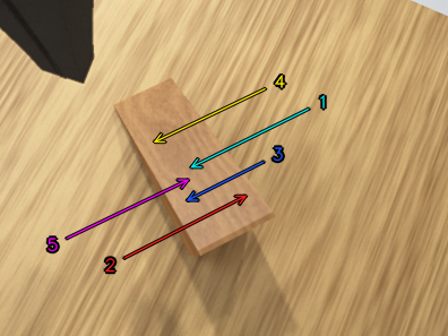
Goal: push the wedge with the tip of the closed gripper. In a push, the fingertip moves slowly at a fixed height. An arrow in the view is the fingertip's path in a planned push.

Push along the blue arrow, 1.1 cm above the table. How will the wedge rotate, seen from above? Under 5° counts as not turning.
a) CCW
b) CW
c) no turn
b

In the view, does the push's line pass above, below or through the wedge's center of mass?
Below it

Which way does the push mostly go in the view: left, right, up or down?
left

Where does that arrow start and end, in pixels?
From (263, 161) to (187, 200)
